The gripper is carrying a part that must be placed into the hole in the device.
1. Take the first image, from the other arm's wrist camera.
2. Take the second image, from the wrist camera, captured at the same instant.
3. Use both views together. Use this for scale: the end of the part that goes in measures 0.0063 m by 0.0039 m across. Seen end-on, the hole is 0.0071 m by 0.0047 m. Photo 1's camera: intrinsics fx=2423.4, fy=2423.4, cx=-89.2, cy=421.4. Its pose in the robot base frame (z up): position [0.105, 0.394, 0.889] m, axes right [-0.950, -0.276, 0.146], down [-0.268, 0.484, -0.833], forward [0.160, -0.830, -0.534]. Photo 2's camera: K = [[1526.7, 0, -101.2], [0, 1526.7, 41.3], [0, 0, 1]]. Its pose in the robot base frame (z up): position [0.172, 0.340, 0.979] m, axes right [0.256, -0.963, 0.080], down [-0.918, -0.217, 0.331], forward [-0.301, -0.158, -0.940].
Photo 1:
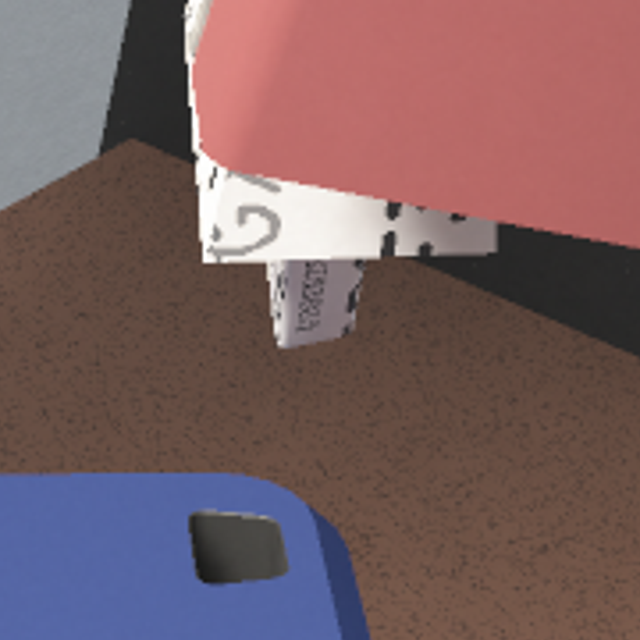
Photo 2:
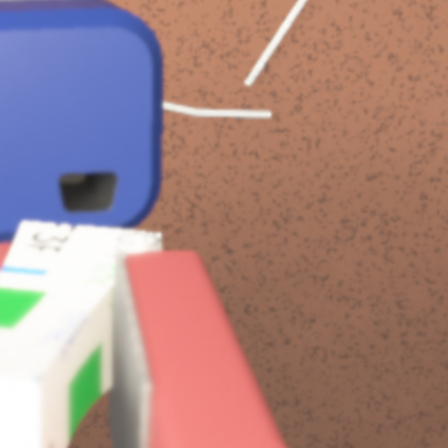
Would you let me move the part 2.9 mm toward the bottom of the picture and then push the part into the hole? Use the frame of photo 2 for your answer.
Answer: Not yet. That move goes the wrong way. Tilt the part's tail end 29° right, pivoting on its leading end. Shift the part 2.9 mm toward the top of the picture. Then slide it straight in.
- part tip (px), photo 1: (309, 297)
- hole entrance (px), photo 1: (238, 546)
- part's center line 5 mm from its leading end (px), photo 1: (318, 238)
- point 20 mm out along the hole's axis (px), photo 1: (255, 202)
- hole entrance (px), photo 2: (88, 192)
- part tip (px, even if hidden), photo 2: (121, 253)
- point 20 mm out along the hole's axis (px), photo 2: (134, 242)
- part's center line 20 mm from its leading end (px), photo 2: (73, 308)
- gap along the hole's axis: 14.8 mm
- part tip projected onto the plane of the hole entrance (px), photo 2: (88, 216)
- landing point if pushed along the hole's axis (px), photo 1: (293, 545)
